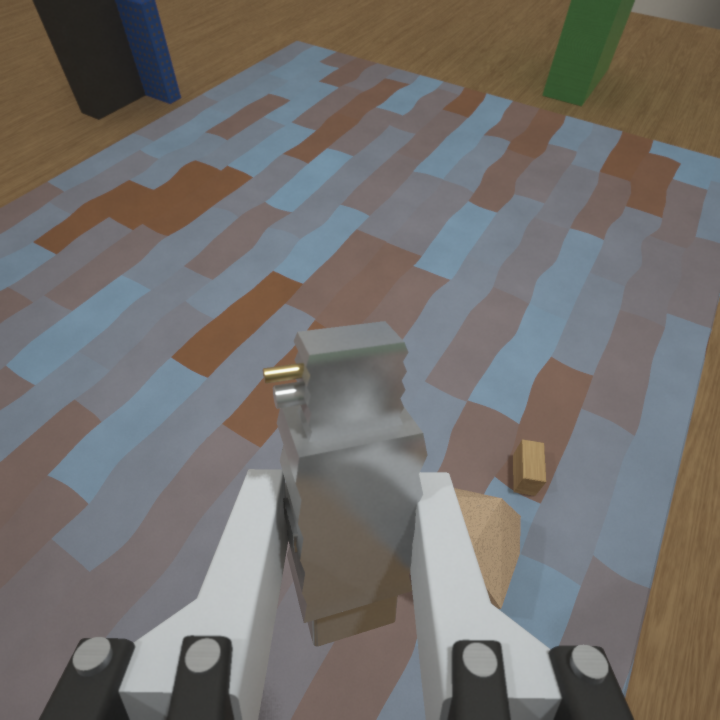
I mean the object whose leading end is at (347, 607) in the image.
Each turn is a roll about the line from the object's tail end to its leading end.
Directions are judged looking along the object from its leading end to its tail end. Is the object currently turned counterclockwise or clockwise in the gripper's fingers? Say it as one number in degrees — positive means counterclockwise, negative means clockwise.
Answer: -18.9
